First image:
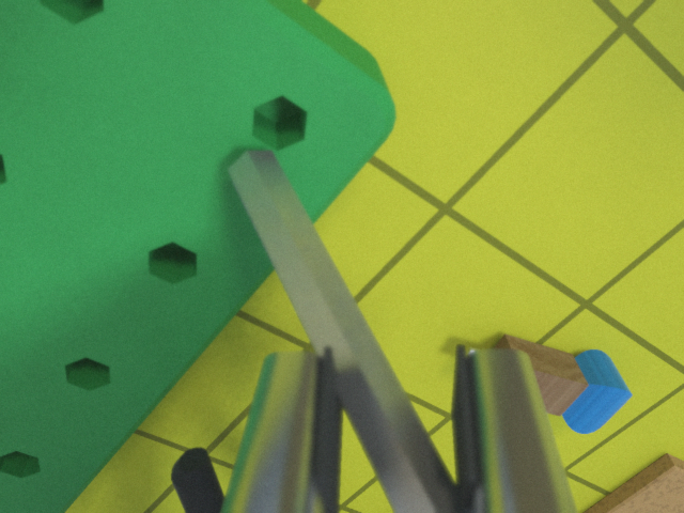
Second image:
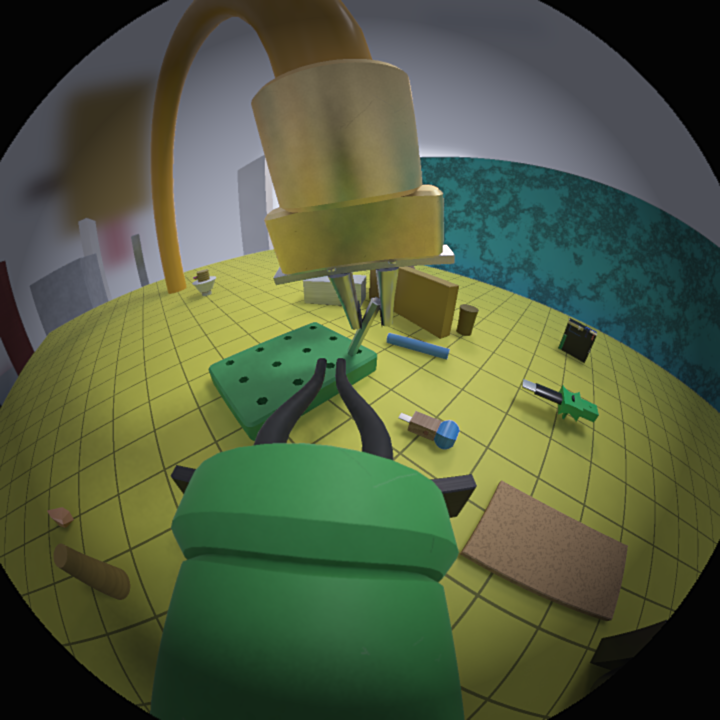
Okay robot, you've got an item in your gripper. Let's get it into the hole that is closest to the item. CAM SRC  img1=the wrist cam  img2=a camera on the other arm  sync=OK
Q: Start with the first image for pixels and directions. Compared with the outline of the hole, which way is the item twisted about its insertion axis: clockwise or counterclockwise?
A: It's twisted counterclockwise.

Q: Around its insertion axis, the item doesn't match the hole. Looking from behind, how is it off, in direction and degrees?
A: Counter-clockwise by 20°

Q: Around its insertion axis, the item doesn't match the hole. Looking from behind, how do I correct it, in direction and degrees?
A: Clockwise by 20°

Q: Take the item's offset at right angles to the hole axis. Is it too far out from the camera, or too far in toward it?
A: Too far out from the camera, 5.8 mm.

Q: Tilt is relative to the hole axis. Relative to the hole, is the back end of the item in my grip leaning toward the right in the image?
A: Yes

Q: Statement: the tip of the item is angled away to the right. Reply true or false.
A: false

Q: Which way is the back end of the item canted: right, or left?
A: It's canted right.

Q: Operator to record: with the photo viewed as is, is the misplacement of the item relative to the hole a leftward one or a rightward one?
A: Leftward

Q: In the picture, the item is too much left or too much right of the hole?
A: Too much left

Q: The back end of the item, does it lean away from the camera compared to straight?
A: Yes

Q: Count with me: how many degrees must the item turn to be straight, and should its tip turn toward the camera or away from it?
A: 17 degrees, away from the camera.

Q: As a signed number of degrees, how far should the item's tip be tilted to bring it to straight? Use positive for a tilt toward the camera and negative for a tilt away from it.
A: -17°
